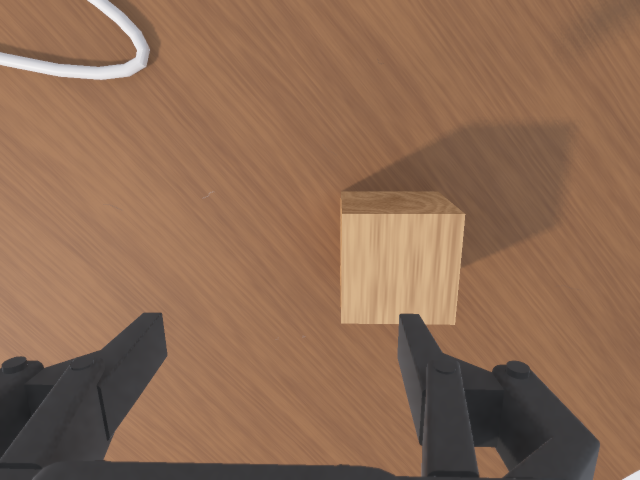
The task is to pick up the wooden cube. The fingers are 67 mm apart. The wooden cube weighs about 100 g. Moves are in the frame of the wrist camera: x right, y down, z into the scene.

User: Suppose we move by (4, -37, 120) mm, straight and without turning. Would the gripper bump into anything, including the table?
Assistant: Yes.
